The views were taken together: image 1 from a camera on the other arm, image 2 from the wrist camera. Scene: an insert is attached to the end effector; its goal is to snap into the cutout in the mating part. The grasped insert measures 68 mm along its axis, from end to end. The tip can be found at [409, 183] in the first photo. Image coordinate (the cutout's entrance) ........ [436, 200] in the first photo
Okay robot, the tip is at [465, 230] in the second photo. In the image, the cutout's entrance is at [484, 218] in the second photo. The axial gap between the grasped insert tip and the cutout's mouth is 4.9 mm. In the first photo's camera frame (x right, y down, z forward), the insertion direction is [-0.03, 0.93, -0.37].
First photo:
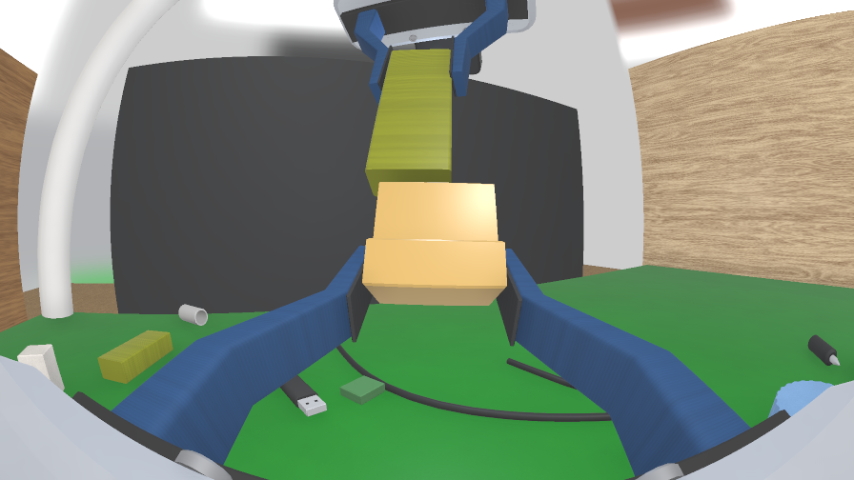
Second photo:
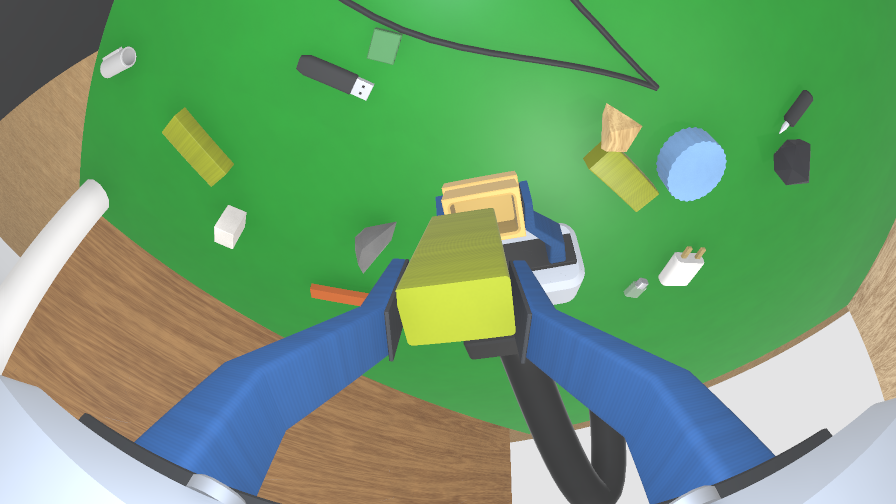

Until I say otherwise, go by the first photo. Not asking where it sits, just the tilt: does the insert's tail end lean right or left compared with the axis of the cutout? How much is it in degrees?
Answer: Right, 1.3°
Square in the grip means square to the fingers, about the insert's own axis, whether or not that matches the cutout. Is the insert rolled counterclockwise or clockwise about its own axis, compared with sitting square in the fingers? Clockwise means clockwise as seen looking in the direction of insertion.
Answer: Counterclockwise
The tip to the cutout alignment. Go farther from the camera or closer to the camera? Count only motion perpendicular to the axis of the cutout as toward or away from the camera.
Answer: Farther
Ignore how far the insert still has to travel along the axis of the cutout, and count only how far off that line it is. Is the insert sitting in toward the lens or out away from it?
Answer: in
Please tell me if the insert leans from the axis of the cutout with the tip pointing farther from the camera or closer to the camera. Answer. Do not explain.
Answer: Closer
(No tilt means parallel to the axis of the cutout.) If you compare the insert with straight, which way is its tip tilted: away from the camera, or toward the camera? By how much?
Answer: Toward the camera, 2.7 degrees
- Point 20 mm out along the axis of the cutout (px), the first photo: [437, 151]
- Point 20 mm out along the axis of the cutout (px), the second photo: [485, 234]
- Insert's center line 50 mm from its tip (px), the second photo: [459, 280]
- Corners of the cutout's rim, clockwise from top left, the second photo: [449, 205], [513, 194], [519, 231], [457, 241]
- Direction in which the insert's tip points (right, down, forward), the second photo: [0.08, -0.34, 0.94]
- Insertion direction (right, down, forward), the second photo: [0.09, -0.39, 0.92]
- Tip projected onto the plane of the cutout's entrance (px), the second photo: [465, 226]
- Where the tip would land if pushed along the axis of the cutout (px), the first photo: [408, 196]
